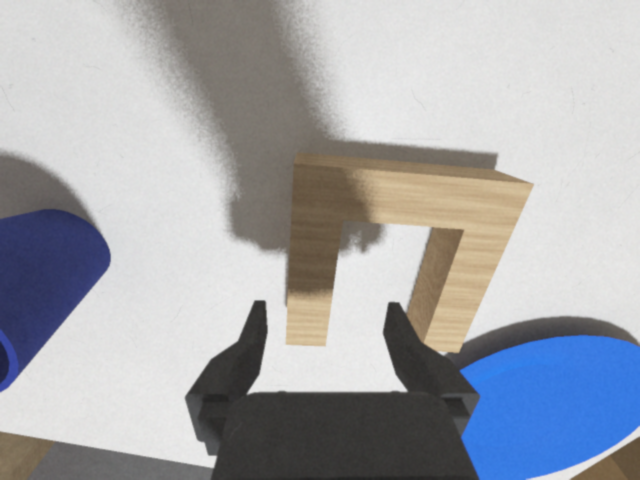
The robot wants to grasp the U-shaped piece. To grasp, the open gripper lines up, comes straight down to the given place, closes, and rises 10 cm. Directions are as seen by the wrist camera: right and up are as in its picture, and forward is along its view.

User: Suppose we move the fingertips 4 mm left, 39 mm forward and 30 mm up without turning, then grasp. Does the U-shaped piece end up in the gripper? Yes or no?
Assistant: Yes
